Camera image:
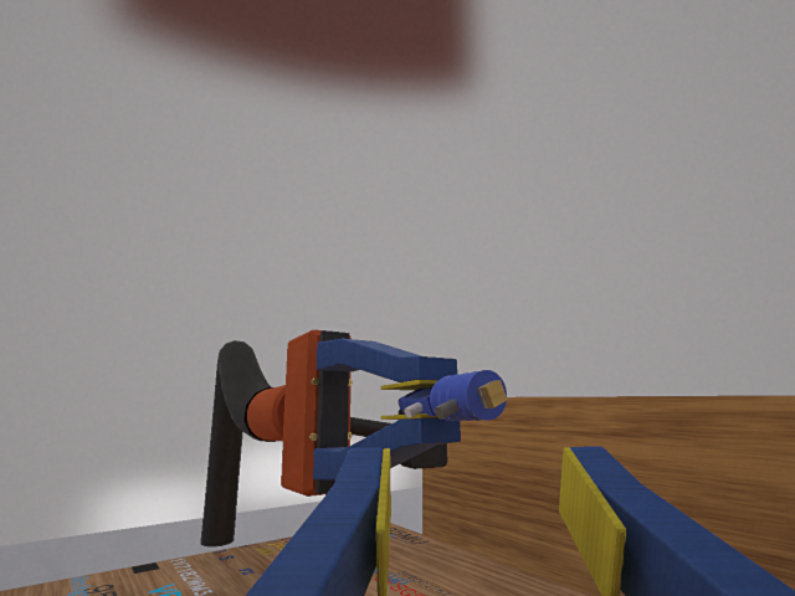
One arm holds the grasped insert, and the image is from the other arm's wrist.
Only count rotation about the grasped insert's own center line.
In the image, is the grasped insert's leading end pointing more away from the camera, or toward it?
toward
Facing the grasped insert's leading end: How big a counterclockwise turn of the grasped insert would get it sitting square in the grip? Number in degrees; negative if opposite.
-21
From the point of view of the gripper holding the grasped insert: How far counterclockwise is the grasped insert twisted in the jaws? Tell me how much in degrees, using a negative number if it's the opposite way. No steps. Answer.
-21
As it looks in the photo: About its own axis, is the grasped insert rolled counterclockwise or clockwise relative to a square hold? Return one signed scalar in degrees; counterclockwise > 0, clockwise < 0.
21
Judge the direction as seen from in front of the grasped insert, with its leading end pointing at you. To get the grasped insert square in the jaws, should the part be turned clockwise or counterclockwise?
clockwise
